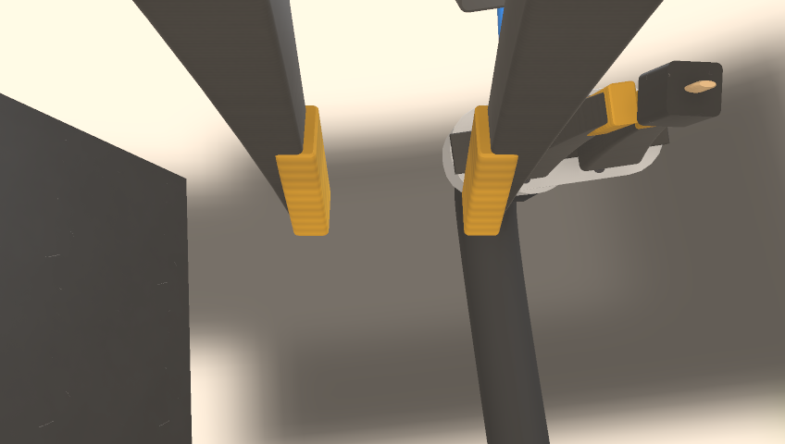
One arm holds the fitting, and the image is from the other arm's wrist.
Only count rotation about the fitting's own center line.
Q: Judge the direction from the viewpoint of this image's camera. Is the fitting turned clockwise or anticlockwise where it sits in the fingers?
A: Clockwise
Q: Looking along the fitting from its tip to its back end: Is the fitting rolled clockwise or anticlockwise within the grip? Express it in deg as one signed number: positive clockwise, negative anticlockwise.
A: 10
